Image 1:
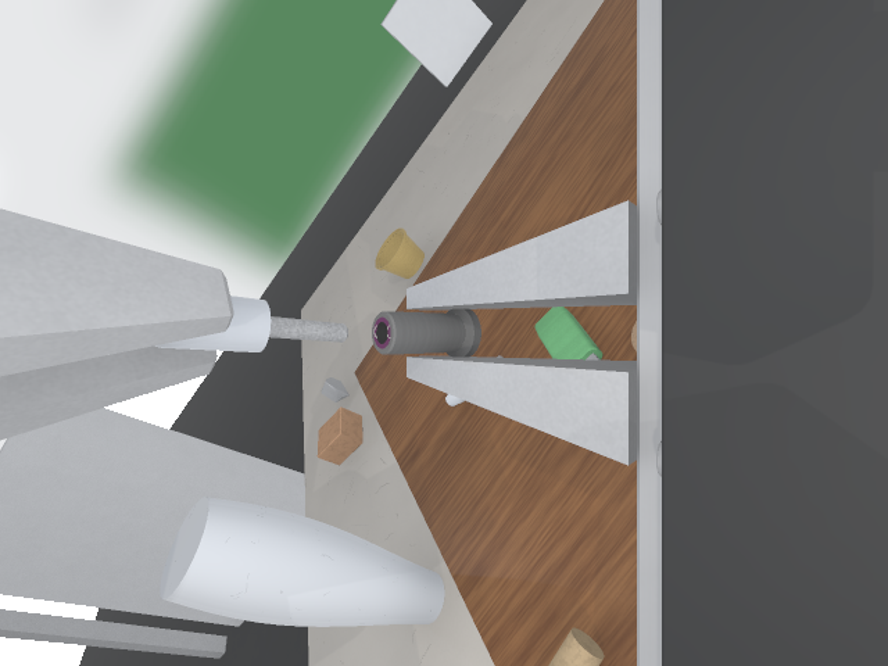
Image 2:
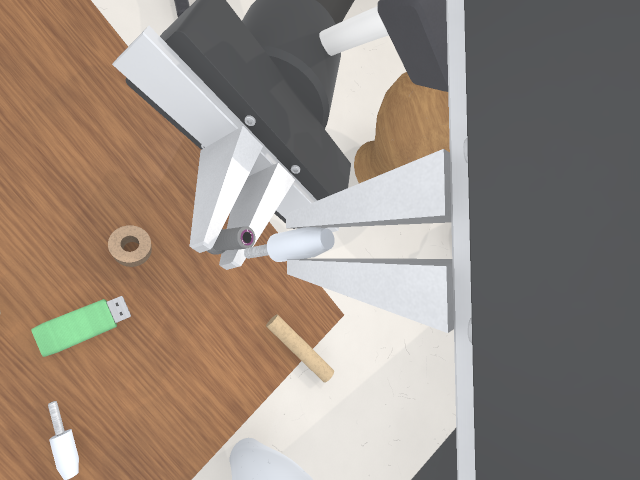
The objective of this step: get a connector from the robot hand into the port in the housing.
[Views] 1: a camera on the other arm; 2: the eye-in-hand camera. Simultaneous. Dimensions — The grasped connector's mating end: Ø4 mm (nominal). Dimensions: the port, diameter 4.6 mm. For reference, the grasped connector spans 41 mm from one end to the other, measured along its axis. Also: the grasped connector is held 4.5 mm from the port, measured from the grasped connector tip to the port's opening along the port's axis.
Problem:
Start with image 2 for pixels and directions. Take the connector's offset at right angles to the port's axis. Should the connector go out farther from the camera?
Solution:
Yes
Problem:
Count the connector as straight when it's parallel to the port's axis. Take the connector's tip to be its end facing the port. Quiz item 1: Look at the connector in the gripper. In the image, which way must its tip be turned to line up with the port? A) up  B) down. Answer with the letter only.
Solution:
A
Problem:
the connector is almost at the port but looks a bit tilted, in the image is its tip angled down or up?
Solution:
its tip is angled down.
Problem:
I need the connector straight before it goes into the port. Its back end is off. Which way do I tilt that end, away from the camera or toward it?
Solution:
Away from the camera.
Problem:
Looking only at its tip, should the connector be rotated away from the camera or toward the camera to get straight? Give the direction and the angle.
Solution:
Toward the camera, 2°
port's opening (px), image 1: [382, 333]
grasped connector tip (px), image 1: [345, 333]
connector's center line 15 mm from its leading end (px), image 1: [275, 327]
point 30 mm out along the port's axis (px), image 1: [227, 333]
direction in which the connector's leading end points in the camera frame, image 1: [0.74, 0.08, 0.67]
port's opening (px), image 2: [247, 237]
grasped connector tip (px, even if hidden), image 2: [247, 253]
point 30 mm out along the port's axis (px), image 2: [302, 231]
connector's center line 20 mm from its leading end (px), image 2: [281, 247]
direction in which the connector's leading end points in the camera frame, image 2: [-0.74, 0.13, 0.66]
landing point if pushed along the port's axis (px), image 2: [239, 253]
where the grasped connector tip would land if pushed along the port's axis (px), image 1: [363, 333]
